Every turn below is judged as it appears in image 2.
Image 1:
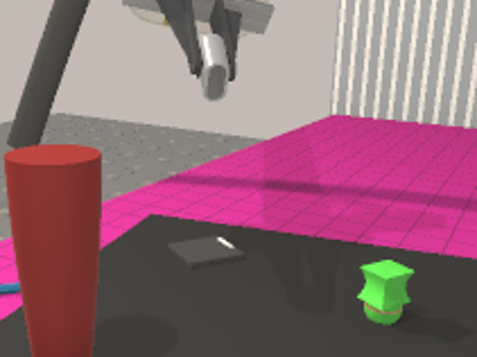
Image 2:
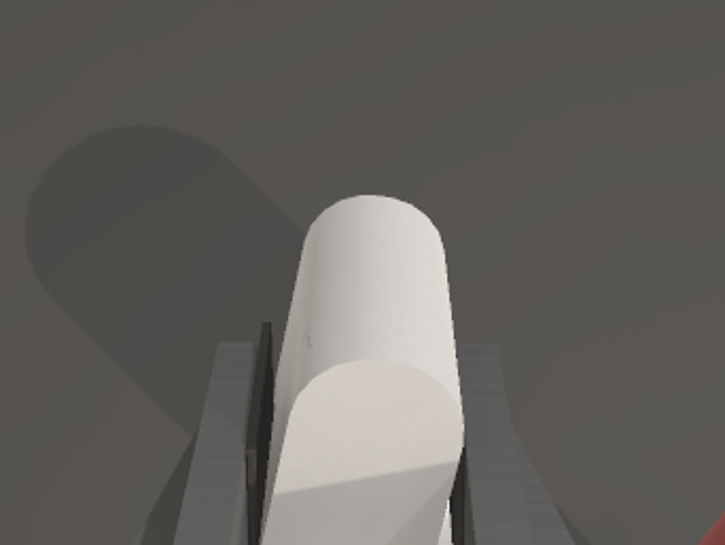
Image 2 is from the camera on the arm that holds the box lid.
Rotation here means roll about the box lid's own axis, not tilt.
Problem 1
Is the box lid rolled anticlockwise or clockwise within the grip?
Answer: Clockwise
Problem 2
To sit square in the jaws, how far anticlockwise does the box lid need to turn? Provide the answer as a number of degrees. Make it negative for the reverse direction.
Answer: 12
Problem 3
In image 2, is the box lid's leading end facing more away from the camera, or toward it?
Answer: Away
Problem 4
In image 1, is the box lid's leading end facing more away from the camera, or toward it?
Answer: Toward
